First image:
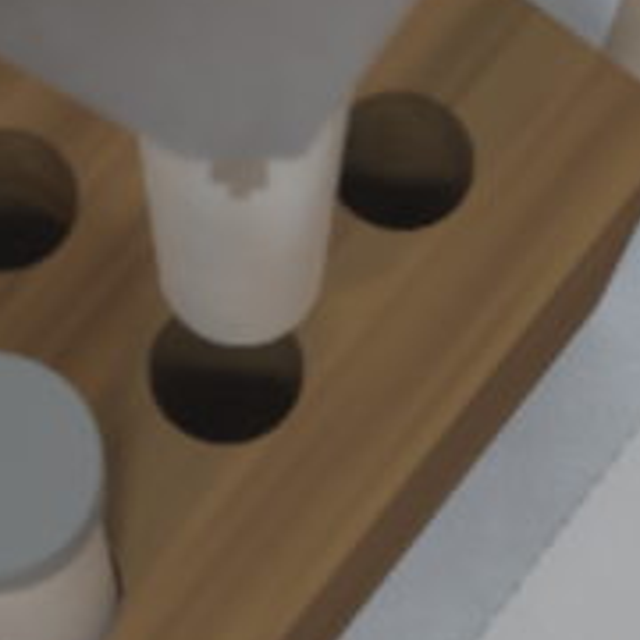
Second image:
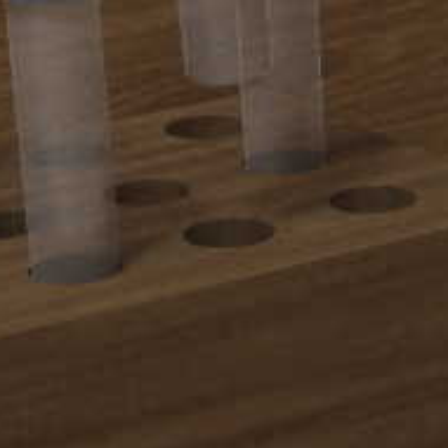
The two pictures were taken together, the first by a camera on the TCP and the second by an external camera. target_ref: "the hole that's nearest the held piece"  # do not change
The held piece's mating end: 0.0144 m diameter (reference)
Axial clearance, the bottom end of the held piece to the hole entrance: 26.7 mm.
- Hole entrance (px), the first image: (226, 369)
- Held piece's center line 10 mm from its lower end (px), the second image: (224, 15)
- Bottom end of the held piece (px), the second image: (230, 74)
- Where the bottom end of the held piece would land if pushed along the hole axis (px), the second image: (239, 230)
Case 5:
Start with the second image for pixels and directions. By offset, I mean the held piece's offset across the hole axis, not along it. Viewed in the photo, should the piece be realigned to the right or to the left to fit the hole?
Left
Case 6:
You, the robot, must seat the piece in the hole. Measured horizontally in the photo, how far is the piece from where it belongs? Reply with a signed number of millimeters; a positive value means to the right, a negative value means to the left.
+1.9 mm
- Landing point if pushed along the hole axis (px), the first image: (240, 354)
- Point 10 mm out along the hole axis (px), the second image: (225, 175)
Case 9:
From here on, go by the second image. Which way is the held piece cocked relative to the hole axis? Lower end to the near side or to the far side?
Far side
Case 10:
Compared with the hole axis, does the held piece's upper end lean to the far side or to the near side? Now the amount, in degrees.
Near side, 6 degrees
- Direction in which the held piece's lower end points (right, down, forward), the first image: [-0.11, 0.15, 0.98]
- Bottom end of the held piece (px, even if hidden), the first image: (241, 268)
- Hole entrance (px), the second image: (228, 233)
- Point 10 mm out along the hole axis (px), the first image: (226, 340)
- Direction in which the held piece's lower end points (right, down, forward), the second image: [0.06, 0.84, 0.54]
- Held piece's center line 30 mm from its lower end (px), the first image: (241, 180)
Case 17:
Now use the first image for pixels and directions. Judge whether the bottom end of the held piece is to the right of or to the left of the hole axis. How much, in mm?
Right, 1.3 mm
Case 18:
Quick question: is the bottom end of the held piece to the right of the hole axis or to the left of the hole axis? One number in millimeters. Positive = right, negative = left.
1.3
